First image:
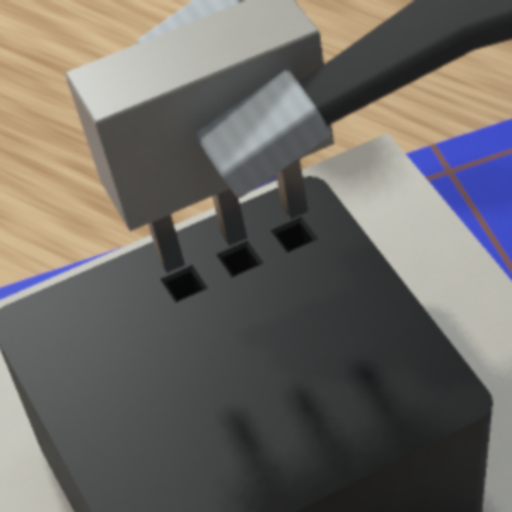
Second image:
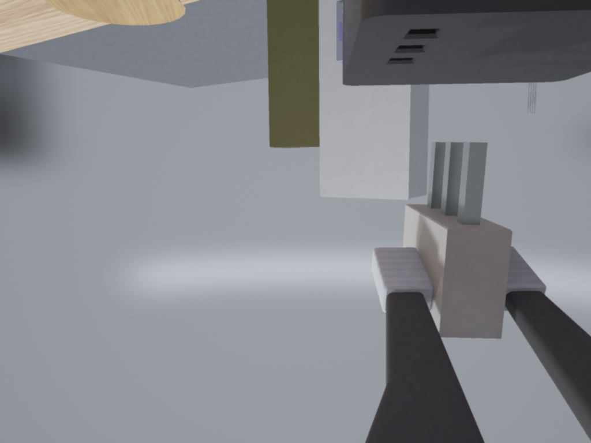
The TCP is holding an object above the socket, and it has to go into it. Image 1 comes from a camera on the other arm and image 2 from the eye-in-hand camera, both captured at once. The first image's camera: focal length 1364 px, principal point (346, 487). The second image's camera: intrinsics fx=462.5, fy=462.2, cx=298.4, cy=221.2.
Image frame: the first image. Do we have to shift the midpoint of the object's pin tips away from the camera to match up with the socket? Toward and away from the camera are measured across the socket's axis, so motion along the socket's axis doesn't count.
yes
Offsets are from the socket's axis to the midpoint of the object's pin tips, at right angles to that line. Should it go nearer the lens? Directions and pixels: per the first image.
No
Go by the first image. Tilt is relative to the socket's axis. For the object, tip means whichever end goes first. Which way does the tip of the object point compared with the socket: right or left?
Right
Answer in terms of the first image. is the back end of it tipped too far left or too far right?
left
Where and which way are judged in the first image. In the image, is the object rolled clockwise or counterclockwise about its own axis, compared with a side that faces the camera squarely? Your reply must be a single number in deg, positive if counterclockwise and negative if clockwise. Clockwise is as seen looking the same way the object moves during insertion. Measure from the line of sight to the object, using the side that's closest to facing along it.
15
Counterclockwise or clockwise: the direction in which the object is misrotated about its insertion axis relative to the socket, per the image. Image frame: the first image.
clockwise
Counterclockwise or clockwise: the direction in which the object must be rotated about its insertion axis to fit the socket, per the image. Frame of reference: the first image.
counterclockwise
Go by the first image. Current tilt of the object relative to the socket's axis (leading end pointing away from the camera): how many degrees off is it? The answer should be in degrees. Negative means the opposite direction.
-1
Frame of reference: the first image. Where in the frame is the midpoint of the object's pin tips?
(234, 235)
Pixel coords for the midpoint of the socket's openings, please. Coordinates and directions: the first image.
(239, 258)
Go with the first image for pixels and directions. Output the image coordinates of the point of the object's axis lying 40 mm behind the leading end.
(192, 53)
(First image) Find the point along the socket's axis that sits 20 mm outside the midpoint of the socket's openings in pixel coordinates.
(228, 184)
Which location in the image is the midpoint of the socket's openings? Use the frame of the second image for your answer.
(412, 49)
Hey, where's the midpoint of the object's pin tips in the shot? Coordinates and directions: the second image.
(456, 142)
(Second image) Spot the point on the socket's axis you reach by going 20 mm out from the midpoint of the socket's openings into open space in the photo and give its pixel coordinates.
(410, 142)
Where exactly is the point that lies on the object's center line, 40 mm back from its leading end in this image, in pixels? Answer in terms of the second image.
(442, 306)
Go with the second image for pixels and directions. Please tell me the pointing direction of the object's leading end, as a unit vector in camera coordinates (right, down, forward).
[0.02, -0.99, -0.17]
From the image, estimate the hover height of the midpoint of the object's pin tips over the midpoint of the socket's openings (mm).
19.9 mm
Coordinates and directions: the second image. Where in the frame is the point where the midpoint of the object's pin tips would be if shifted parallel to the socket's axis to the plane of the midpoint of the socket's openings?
(459, 53)
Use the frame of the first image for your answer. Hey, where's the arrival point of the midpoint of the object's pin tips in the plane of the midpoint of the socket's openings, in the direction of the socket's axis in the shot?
(245, 308)
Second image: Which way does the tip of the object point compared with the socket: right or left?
Right
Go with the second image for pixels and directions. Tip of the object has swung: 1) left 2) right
2
